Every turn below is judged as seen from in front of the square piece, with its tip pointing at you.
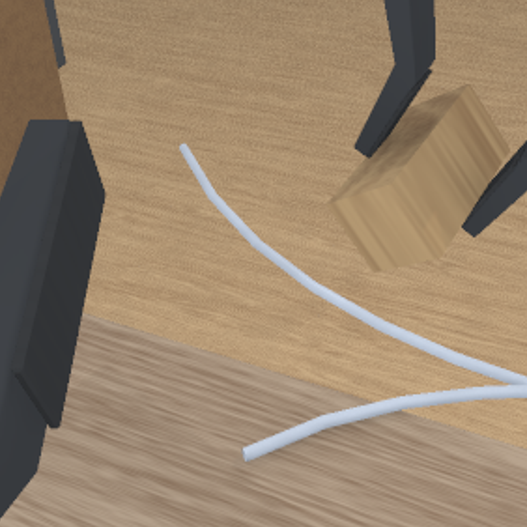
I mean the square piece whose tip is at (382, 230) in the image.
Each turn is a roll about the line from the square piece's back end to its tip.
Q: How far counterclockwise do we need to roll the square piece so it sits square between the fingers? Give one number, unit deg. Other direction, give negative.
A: 26.8
